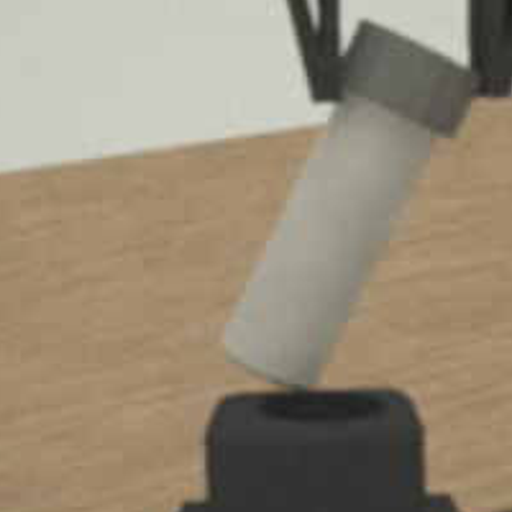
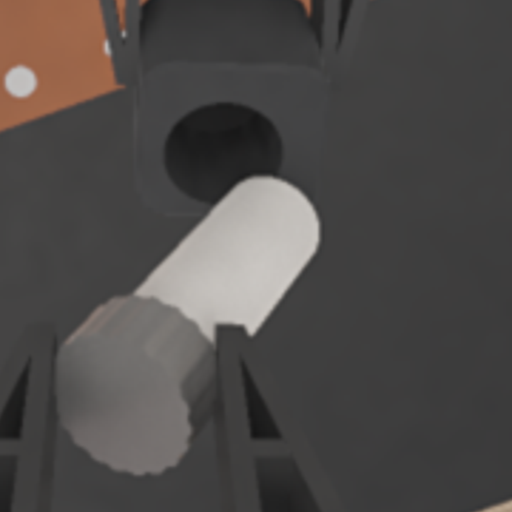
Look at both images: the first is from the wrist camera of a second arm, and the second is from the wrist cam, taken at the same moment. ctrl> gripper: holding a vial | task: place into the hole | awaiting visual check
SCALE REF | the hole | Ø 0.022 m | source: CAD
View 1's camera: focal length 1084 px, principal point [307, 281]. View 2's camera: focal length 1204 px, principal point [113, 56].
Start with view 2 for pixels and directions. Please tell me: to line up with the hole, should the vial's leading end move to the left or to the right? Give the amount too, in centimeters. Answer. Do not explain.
Left, 0.71 cm
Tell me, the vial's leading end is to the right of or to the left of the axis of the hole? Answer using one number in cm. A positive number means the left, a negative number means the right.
-0.71
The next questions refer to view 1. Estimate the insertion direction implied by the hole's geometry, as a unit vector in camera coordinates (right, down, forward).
[0.03, 0.99, 0.11]
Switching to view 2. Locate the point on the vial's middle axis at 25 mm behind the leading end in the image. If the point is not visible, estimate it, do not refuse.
[218, 285]
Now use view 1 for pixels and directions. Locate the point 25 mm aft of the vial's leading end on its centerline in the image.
[328, 240]
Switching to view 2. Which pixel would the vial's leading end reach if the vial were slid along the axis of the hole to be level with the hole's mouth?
[270, 206]
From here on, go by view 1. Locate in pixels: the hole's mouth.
[322, 406]
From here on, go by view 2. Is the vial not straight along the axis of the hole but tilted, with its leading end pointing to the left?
No
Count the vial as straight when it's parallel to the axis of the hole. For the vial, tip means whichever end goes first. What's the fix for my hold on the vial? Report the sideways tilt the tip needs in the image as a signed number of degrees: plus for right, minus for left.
-26°
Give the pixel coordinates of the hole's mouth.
[223, 154]
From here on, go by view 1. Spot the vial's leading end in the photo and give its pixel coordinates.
[266, 366]
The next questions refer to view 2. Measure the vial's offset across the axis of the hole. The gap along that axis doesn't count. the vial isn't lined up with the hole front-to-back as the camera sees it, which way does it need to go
forward, toward the camera
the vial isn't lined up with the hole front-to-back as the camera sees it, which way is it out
back, away from the camera
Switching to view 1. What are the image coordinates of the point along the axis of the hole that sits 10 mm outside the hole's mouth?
[320, 347]
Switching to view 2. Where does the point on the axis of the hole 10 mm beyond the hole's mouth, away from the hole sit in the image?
[226, 184]
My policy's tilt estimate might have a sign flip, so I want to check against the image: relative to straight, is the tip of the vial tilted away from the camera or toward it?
The tip is tilted away from the camera.
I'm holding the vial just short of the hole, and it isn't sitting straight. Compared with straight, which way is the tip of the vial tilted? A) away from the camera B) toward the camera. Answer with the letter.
A
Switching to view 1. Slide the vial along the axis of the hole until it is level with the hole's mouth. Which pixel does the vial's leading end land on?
[267, 394]
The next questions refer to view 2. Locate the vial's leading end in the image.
[272, 221]
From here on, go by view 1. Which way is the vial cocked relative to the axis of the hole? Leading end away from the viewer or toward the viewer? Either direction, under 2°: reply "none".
Away
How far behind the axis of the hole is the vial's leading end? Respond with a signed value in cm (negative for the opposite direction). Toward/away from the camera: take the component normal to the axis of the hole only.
+1.11
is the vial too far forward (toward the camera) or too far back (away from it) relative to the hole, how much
too far back, 11.1 mm
